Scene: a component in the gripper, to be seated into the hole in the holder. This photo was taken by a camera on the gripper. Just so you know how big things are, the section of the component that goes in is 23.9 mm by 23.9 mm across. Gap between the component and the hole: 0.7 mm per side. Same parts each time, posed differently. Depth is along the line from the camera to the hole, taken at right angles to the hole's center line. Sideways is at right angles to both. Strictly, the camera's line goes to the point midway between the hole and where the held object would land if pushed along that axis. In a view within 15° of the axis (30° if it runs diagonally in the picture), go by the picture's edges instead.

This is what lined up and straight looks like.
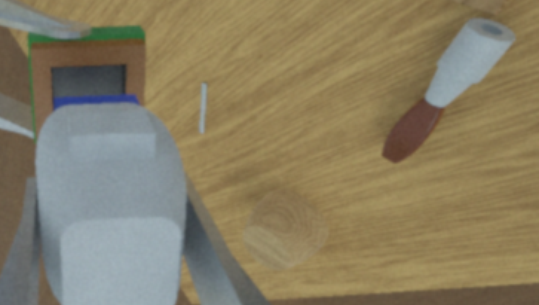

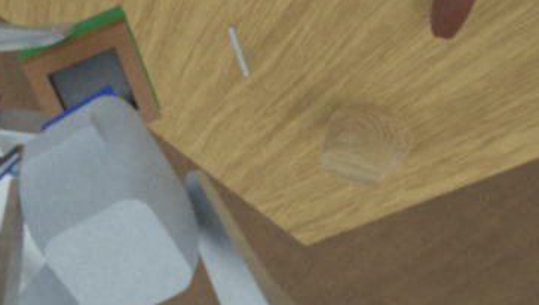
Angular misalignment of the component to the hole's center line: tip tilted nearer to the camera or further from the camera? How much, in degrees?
2° further
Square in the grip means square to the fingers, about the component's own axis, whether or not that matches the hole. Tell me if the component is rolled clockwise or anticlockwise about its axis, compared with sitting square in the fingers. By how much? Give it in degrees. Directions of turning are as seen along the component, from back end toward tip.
31° anticlockwise
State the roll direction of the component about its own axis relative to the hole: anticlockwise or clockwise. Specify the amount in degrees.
9° anticlockwise
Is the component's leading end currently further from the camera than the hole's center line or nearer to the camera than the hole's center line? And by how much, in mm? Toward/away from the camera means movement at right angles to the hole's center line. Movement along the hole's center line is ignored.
1.7 mm further

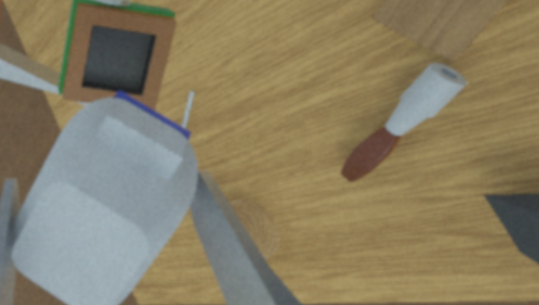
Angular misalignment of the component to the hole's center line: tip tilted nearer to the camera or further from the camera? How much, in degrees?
12° further
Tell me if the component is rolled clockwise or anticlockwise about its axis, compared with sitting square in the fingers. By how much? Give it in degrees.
29° clockwise
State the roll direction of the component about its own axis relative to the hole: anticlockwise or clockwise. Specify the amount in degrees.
17° clockwise
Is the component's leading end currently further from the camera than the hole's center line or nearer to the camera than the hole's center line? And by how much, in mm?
8.5 mm further

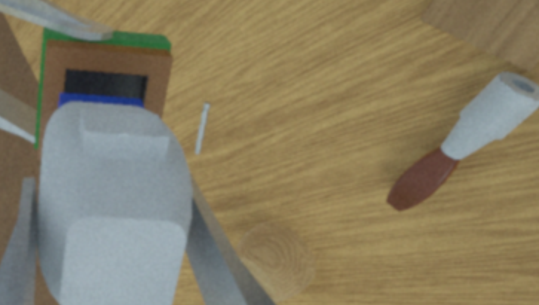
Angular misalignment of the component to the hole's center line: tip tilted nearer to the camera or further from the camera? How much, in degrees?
0°
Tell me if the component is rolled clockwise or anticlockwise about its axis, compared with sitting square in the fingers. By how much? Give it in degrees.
7° clockwise
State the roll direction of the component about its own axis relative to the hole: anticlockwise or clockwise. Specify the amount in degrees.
0°
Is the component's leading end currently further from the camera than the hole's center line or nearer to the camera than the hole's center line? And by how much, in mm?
2.4 mm further
